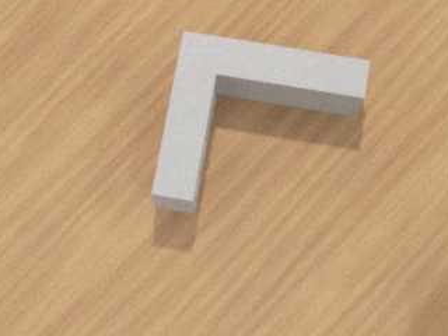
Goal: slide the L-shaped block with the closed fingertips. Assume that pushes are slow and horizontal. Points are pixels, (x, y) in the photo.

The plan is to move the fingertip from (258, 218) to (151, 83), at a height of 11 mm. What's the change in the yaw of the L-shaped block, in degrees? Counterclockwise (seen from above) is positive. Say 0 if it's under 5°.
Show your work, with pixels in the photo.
In the photo, it goes mostly up.
The center of mass is at (236, 102).
The push's line passes left of the center of mass.
Pushing up, left of the center of mass, turns it clockwise.
Answer: -48
